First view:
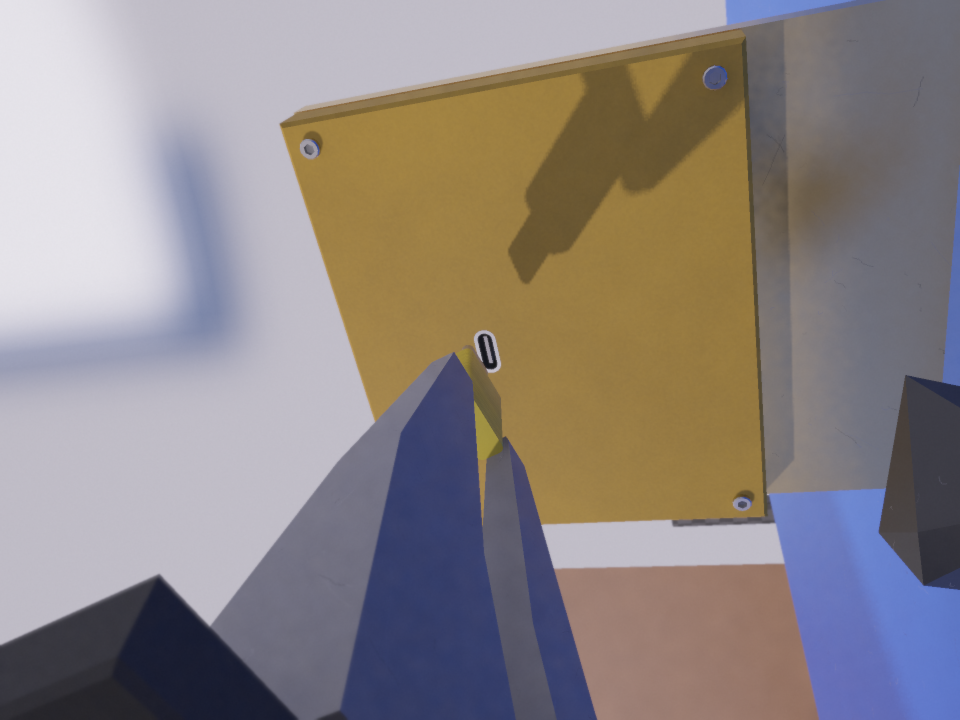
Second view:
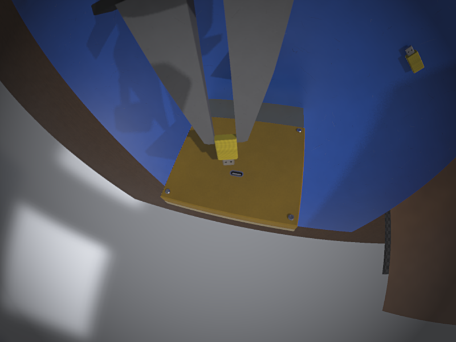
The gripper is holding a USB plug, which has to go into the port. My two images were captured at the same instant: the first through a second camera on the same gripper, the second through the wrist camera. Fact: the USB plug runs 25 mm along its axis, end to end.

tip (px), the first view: (475, 361)
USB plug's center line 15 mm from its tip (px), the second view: (226, 148)
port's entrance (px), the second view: (236, 173)
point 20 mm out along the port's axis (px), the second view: (233, 159)
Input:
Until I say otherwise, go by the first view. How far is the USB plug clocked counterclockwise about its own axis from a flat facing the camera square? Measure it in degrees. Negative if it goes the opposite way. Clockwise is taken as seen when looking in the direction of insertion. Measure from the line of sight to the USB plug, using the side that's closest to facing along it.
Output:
29
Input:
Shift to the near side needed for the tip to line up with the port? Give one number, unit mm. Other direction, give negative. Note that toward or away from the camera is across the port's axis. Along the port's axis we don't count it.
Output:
-4
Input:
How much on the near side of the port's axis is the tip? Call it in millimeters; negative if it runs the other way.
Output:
4
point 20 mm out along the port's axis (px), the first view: (469, 401)
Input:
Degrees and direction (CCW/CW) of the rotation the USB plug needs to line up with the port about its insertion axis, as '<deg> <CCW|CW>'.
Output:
16 CW
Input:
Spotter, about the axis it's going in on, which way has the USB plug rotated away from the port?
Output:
Counterclockwise
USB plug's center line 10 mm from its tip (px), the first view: (474, 385)
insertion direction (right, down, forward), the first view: [0.18, -0.50, 0.85]
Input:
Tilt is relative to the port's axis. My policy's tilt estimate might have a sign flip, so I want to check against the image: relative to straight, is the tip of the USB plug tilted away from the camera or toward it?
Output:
The tip is tilted away from the camera.
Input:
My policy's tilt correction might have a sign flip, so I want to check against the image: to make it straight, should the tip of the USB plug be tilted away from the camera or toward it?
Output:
The tip should be tilted toward the camera.
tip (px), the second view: (228, 163)
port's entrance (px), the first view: (487, 351)
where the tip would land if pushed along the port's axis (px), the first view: (485, 333)
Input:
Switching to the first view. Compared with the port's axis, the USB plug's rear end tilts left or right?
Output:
right
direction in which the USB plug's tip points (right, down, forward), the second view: [0.09, 0.64, 0.76]
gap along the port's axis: 12 mm
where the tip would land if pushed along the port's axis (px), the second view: (230, 172)
